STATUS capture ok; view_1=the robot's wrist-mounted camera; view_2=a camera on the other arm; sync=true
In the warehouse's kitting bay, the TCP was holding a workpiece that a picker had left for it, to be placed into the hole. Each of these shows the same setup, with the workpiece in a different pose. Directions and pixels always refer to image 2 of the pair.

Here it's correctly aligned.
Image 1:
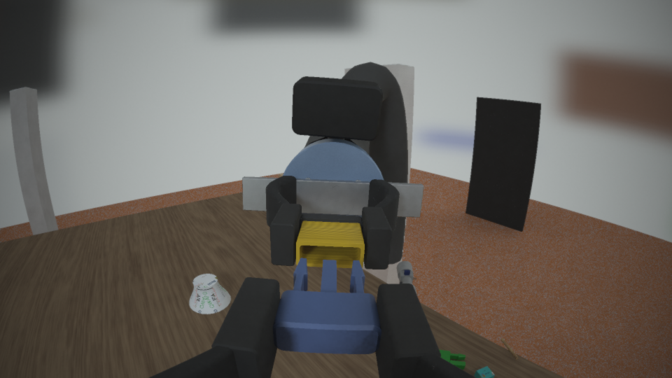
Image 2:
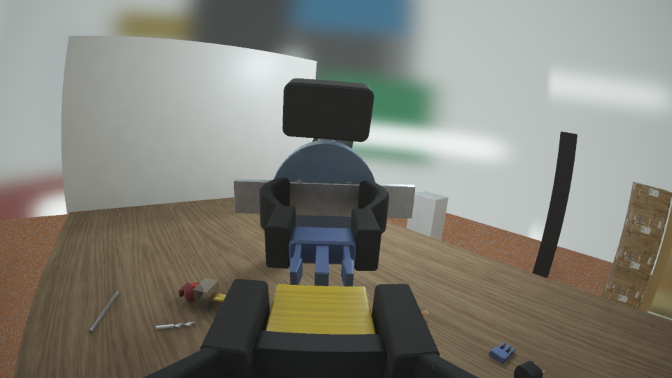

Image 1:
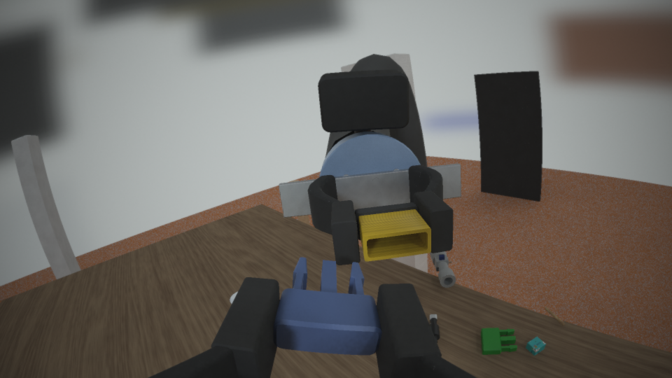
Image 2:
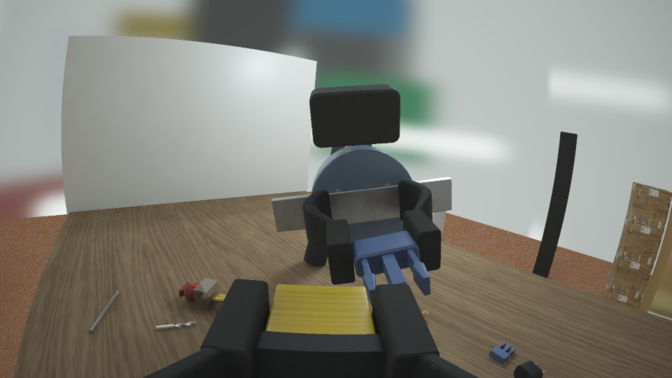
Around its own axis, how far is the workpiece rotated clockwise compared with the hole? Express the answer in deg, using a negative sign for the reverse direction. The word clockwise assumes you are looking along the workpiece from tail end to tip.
13.0
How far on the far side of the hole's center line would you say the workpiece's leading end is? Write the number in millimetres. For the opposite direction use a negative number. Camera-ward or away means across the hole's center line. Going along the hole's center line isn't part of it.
9.2
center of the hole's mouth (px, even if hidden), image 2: (321, 300)
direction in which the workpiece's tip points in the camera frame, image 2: [0.04, 0.25, -0.97]
